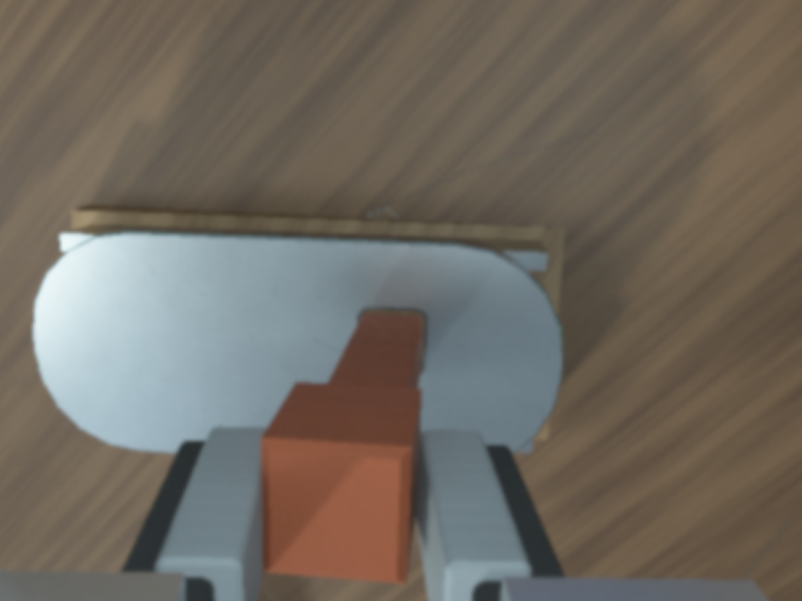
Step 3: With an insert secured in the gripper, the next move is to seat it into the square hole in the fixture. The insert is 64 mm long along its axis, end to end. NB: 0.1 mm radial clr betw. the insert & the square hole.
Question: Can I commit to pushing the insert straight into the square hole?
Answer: Yes. It's lined up and straight, so push it straight in.
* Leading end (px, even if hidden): (391, 343)
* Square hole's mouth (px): (391, 341)
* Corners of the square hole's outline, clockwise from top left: (360, 309), (425, 312), (422, 374), (359, 370)
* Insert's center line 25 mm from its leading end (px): (375, 390)
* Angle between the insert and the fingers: 8 degrees
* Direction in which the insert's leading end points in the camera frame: [0.13, -0.28, 0.95]
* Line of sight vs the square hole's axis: 16 degrees
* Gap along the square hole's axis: 1.1 mm
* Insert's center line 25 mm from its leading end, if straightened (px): (375, 390)
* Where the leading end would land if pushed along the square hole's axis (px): (391, 341)
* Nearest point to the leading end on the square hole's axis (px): (391, 343)
